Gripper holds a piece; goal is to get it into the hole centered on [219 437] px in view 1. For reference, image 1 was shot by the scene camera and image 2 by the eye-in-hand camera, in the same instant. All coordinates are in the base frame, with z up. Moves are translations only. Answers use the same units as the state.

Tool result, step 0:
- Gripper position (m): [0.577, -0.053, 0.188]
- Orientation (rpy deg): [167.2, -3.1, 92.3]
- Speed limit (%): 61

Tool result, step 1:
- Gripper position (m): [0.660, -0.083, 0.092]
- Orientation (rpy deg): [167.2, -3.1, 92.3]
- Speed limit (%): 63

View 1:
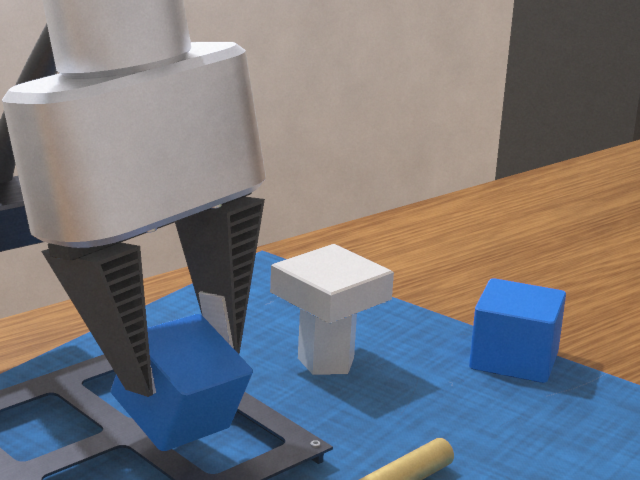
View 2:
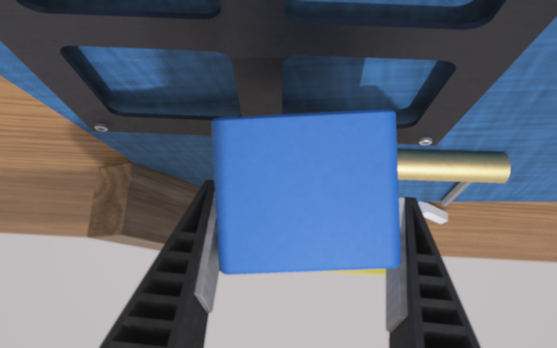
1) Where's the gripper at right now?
[0.660, -0.083, 0.092]

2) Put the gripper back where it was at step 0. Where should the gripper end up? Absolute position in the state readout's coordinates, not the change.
[0.577, -0.053, 0.188]

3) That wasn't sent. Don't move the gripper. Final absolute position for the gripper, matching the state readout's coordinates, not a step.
[0.660, -0.083, 0.092]

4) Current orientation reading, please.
[167.2, -3.1, 92.3]
